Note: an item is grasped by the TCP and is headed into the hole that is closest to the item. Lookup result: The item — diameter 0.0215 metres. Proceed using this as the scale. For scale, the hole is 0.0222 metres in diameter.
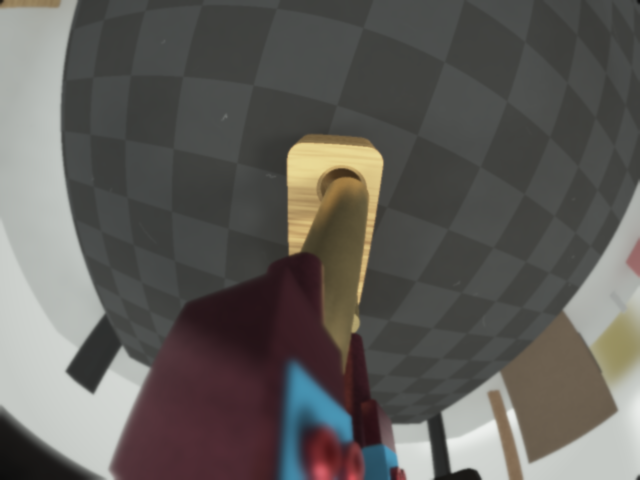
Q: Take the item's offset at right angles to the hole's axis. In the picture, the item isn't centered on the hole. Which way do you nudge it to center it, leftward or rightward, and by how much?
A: Leftward, 2.6 mm
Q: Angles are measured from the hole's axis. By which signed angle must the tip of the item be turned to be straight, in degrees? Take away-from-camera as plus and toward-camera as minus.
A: +6°
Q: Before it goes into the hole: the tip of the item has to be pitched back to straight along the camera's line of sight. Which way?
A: Away from the lens
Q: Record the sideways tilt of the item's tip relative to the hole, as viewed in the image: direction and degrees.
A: Right, 10°
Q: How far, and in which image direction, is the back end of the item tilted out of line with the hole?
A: 10° to the left
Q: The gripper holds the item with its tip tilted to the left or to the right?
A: The tip is tilted to the right.
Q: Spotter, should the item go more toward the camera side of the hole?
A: Yes
